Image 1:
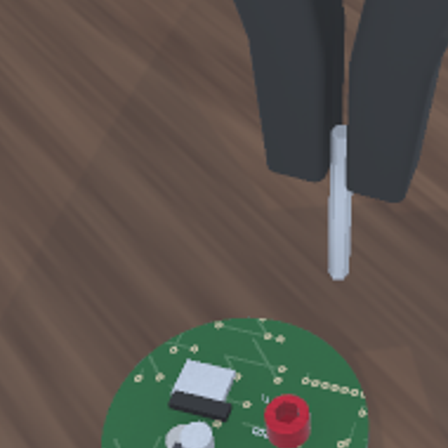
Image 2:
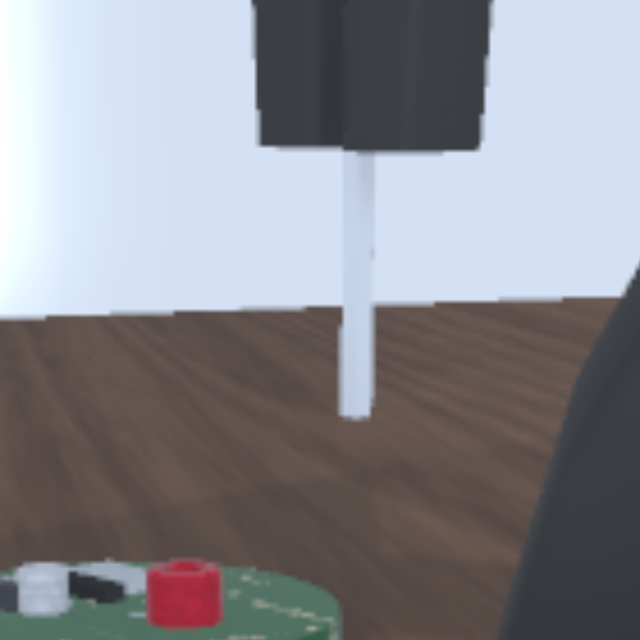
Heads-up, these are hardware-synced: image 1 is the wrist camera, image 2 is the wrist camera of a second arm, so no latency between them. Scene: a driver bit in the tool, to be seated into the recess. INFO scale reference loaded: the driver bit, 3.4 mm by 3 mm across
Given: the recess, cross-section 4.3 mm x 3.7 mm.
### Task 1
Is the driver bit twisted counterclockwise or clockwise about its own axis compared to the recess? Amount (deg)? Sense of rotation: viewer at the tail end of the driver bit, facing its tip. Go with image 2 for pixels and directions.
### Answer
Can't tell exactly from this view: somewhere between 10° clockwise and 20° counterclockwise. I'd look again from closer, or from another side.
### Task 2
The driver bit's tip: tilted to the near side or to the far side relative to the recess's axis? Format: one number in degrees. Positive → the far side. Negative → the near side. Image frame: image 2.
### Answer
3
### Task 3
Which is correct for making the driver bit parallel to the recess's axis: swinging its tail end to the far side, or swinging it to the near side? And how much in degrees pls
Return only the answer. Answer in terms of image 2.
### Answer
Far side, 3°
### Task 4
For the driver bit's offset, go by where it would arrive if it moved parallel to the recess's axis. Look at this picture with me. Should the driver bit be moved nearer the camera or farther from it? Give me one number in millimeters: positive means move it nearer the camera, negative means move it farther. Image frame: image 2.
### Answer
+11.5 mm
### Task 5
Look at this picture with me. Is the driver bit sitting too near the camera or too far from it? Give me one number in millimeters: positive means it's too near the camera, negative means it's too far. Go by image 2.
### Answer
-11.5 mm
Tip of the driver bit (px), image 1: [338, 272]
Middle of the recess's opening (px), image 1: [286, 412]
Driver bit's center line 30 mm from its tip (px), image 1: [342, 148]
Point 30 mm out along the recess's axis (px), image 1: [274, 298]
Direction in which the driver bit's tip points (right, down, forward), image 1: [-0.05, 0.71, 0.71]
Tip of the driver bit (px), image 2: [356, 416]
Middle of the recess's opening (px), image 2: [184, 567]
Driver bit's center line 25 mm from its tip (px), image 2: [359, 161]
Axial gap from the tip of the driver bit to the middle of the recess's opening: 12.7 mm
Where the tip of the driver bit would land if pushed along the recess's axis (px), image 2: [356, 541]
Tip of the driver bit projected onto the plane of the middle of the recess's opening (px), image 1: [340, 318]
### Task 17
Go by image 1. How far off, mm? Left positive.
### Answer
-10.0 mm
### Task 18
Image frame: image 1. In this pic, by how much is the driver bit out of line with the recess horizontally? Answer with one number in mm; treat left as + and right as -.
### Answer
-10.0 mm
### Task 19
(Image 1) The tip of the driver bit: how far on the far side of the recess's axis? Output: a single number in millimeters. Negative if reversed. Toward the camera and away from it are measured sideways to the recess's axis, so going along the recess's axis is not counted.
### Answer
17.7
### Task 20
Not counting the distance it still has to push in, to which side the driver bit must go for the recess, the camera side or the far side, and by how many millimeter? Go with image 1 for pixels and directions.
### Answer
To the camera side, 17.7 mm.
